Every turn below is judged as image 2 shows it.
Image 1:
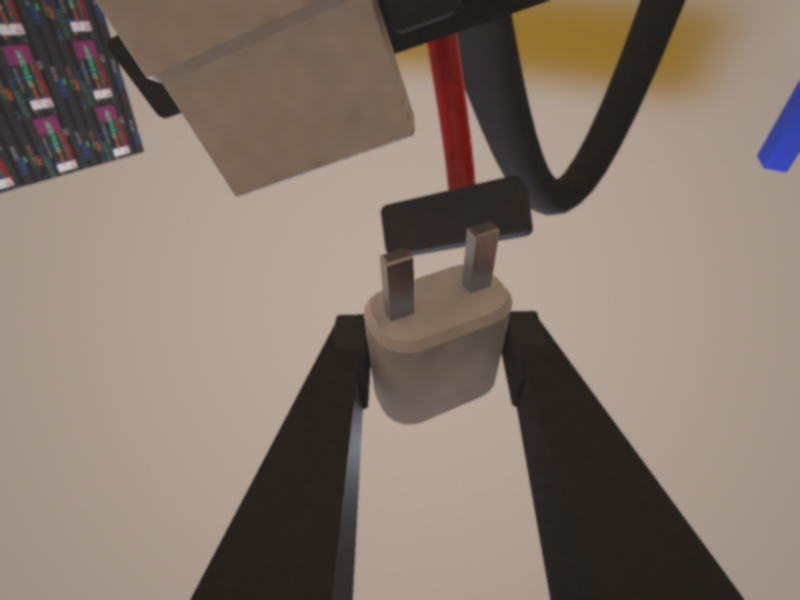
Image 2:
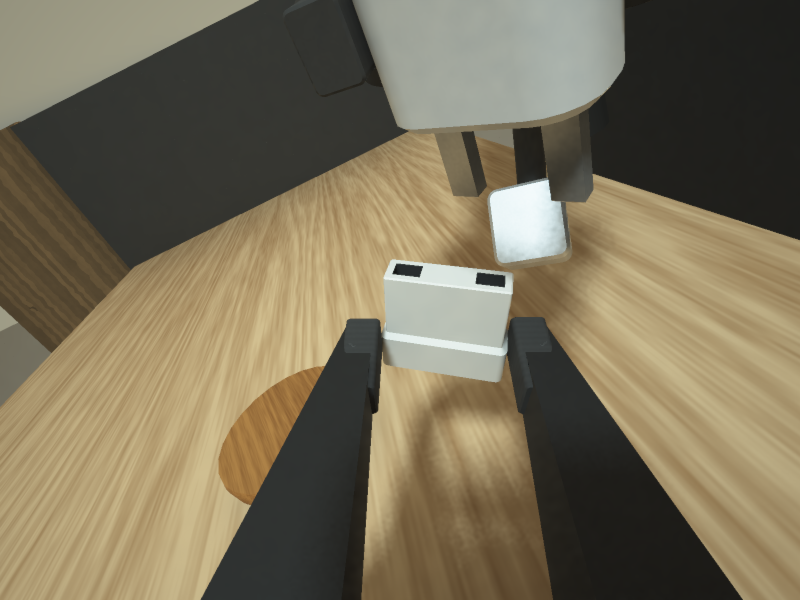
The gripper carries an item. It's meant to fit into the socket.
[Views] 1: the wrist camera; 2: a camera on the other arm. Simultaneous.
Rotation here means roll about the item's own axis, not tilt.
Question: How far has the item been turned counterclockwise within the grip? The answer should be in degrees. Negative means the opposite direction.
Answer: -24

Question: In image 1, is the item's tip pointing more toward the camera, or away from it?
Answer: toward
